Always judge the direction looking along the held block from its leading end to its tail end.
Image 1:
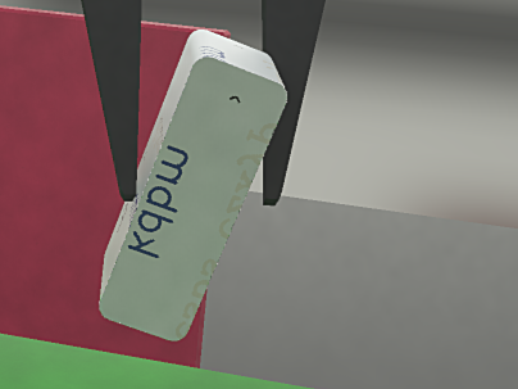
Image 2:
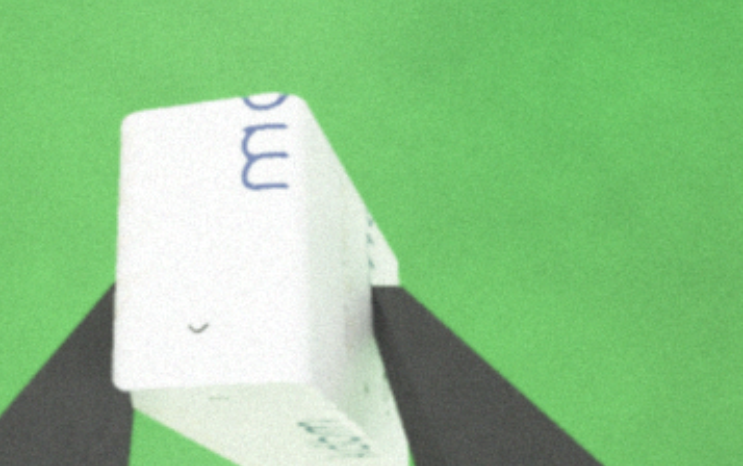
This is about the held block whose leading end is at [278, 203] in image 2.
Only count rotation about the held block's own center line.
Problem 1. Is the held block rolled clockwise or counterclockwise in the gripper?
clockwise
